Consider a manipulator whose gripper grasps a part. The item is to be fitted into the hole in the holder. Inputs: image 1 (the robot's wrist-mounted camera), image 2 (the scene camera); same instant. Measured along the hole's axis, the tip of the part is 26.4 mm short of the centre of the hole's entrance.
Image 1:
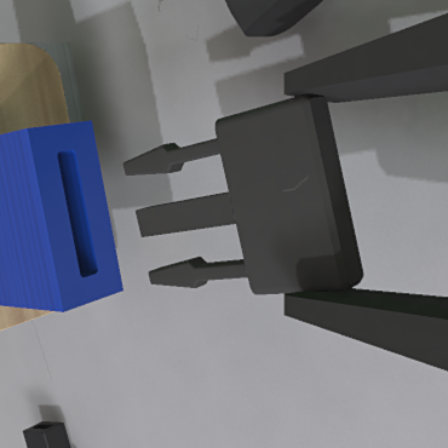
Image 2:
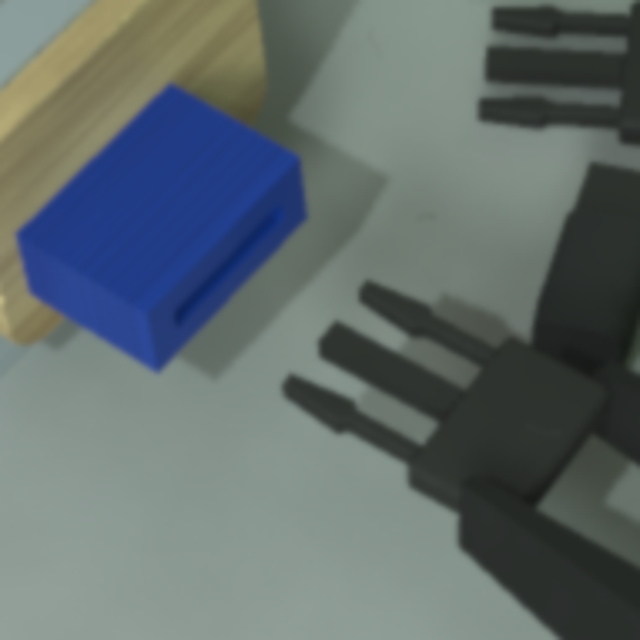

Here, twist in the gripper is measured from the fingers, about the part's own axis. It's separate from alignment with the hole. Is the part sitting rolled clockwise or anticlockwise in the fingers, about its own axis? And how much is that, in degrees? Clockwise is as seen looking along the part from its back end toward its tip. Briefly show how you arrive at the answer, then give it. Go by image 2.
Across its tip, its midline runs from [282, 390] to [368, 285]
Square in the fingers, that would run from [282, 381] to [367, 294]
So it's rolled about 11° anticlockwise
Answer: Anticlockwise, 11 degrees
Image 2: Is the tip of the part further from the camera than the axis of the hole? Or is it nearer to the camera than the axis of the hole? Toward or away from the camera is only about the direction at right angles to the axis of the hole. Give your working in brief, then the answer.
Image 2: tip at [325, 337], hole at [229, 264]
Image 1: tip at [144, 221], hole at [78, 213]
Let g be the gap along the axis, d the offset away from image 2's camera, and s the offset downward in image 2
s ≈ 2.5 mm
In image 2 it looks 22.8 mm out along the axis: 0.89 g + 0.45 d = 22.8
In image 1 it looks 3.0 mm across the axis (down is positive): -0.59 d + 0.81 s = 3.0
Solving: g = 26.5 mm, d = -1.7 mm
Answer: Nearer
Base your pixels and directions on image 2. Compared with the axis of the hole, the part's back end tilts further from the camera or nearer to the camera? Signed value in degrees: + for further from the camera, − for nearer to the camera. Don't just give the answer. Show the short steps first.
Tip at [325, 337]
50 mm back along its center line: [547, 458]
If it were straight, that would be at [537, 464]
The difference has a component of 6.7 px further from the camera
At about 1.89 px/mm, that's 6.7 / 1.89 = 3.5 mm
Its back end leans asin(3.5 / 50) = 4° that way, so its tip points nearer to the camera
Answer: +4
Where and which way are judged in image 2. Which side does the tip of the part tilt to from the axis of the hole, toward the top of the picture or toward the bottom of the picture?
Down
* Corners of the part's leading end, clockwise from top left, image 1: [122, 162], [138, 159], [165, 279], [150, 285]
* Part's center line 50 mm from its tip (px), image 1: [323, 192]
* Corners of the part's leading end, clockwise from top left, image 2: [367, 278], [368, 292], [282, 397], [281, 383]
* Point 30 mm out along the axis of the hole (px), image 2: [350, 337]
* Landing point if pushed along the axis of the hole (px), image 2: [219, 273]
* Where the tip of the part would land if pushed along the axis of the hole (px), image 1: [79, 225]
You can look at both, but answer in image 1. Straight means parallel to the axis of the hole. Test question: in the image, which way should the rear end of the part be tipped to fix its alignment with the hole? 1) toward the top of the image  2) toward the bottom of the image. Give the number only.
2
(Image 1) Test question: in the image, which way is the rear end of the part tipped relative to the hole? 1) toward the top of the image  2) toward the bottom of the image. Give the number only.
1
